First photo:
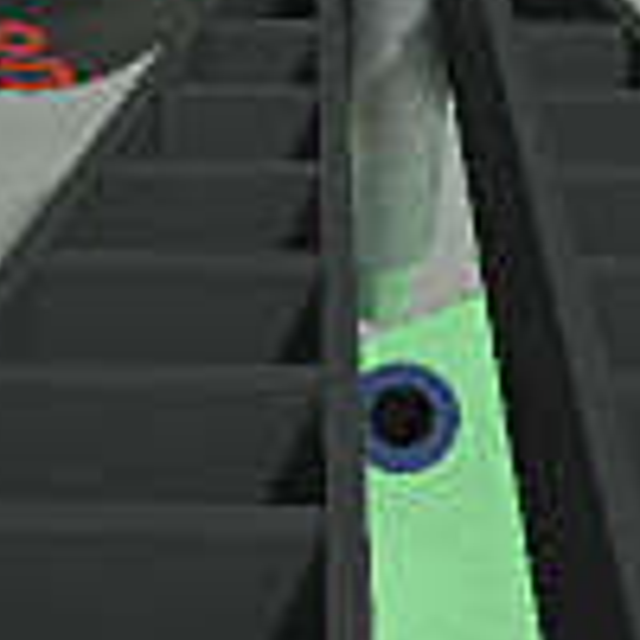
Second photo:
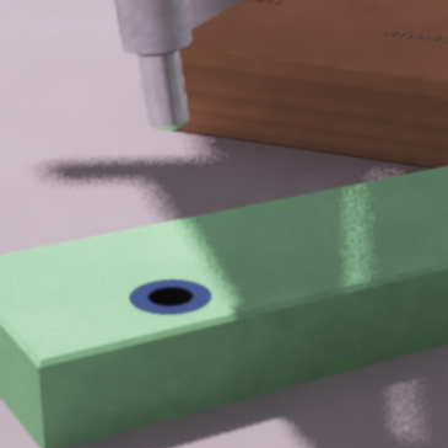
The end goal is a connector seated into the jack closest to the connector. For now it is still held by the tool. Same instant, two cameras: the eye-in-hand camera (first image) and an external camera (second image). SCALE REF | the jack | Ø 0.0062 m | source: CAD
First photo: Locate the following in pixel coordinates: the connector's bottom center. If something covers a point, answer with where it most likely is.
(376, 301)
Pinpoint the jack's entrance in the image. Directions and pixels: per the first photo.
(400, 416)
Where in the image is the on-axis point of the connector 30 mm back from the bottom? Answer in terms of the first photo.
(392, 69)
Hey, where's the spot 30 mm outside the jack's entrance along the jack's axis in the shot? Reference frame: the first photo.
(377, 210)
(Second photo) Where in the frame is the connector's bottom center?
(169, 126)
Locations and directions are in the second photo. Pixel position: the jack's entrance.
(170, 296)
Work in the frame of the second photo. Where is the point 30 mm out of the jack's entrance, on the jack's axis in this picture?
(163, 83)
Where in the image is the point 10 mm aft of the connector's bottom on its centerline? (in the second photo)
(158, 51)
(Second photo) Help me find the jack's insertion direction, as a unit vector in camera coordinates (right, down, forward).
[-0.04, 0.90, 0.43]
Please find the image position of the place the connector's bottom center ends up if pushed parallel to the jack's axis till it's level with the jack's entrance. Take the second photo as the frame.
(174, 284)
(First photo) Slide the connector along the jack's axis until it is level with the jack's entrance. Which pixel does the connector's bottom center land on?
(394, 455)
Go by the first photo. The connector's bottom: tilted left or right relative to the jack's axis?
left
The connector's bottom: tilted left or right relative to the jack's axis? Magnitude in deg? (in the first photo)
left, 6°
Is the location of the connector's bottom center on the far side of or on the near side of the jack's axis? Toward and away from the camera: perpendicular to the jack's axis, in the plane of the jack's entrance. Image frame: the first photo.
near side
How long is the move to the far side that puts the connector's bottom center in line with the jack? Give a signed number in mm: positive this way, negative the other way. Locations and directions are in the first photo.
3.7
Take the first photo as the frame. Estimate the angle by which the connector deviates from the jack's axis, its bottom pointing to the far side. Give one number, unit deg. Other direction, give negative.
2
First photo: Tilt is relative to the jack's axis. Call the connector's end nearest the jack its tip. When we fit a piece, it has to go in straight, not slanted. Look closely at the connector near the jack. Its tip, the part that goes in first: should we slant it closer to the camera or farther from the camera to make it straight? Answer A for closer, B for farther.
A
